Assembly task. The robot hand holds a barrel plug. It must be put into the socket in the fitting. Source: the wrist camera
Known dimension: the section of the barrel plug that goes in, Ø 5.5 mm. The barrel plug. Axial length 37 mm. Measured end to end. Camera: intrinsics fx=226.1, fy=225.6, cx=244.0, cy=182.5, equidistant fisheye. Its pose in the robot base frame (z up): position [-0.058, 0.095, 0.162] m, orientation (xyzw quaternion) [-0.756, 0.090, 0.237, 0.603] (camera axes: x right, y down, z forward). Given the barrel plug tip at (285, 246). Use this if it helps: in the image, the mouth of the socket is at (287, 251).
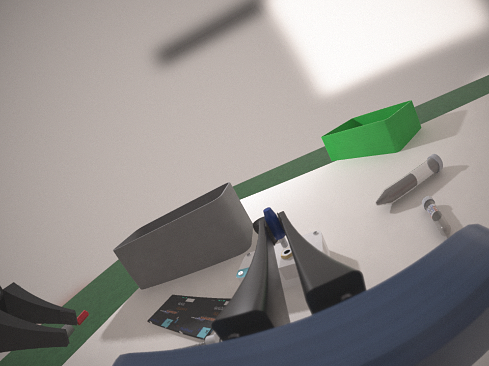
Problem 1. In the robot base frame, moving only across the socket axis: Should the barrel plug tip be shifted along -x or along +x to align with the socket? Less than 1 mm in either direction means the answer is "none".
-x
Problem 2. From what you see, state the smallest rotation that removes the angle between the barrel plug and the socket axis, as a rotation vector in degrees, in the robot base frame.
[-3, -1, 0]
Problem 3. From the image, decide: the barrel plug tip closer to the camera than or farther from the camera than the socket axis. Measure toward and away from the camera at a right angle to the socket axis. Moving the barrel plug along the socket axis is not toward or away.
Closer
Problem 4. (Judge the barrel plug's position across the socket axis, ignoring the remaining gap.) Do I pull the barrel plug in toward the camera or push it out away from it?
Push it out away from the camera, 2.9 mm.
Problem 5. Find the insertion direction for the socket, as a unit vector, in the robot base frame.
[0.00, 0.00, -1.00]
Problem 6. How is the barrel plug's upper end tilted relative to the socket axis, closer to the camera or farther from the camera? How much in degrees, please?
3.3° closer
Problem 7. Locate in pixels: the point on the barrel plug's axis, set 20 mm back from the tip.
(276, 227)
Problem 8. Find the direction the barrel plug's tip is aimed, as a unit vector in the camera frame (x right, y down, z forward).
[0.46, 0.86, 0.22]
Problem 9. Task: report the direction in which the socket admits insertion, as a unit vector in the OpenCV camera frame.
[0.47, 0.87, 0.16]
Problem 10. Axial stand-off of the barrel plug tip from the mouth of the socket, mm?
6.9 mm
